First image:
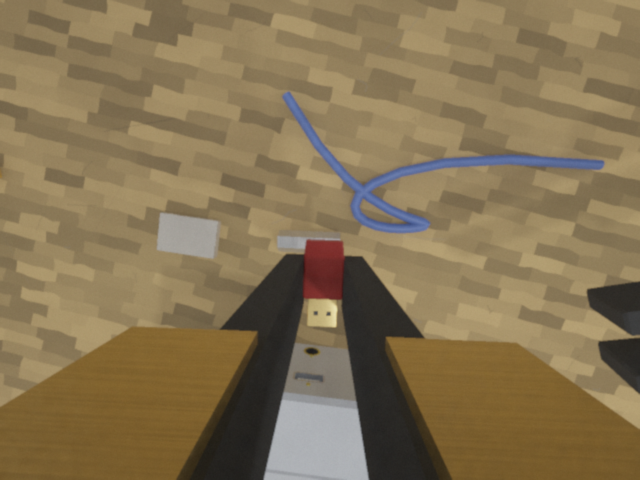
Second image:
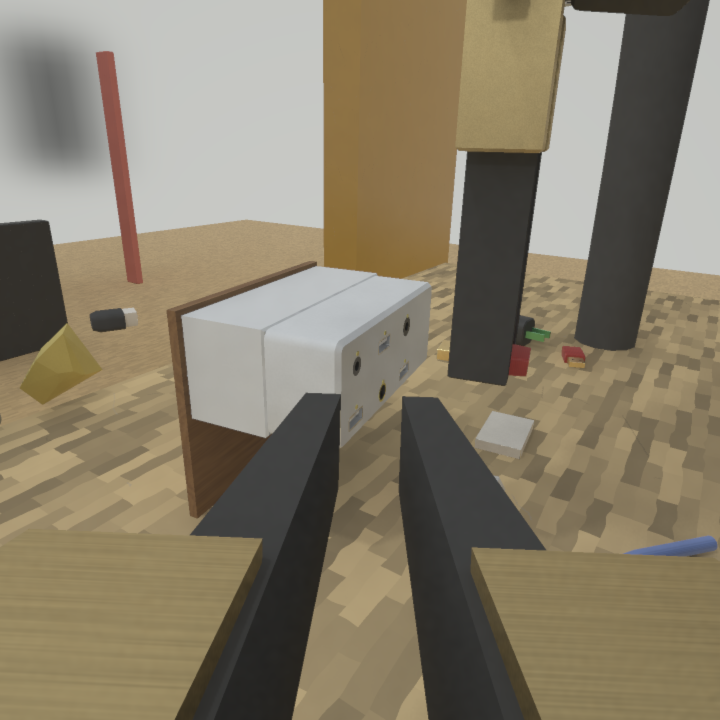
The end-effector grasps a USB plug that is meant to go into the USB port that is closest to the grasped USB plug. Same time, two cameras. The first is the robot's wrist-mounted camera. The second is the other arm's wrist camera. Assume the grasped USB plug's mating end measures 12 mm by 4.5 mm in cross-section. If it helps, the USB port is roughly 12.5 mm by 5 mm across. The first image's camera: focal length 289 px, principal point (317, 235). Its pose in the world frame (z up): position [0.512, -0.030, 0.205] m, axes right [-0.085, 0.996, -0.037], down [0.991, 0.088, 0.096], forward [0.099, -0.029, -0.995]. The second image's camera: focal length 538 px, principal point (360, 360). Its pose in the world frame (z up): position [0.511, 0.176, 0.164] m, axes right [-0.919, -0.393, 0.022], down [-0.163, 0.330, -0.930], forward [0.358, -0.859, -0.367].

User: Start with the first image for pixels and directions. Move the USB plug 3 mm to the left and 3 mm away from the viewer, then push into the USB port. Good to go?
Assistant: Not yet. Swing the USB plug's rear end 4.4 degrees to the right, pivoting on its leading end. Then make that move, and slide it straight in.
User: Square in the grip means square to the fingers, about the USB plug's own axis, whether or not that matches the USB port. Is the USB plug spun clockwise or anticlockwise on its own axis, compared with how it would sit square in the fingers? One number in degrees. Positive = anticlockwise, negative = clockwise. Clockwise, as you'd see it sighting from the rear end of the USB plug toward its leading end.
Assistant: 0.0
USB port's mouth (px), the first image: (309, 377)
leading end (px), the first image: (321, 324)
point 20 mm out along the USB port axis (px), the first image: (313, 333)
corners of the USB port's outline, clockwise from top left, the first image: (295, 372), (323, 375), (323, 382), (294, 378)
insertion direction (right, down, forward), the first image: [-0.11, 0.99, 0.10]
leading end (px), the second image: (439, 349)
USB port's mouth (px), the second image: (384, 344)
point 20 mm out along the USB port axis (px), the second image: (428, 351)
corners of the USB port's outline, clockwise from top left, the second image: (379, 343), (389, 334), (389, 345), (378, 354)
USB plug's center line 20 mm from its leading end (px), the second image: (488, 356)
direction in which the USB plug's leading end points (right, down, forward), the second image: [-0.94, -0.15, 0.31]
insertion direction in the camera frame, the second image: [-0.91, -0.17, 0.38]
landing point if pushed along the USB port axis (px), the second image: (382, 339)
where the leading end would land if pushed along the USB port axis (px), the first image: (315, 382)
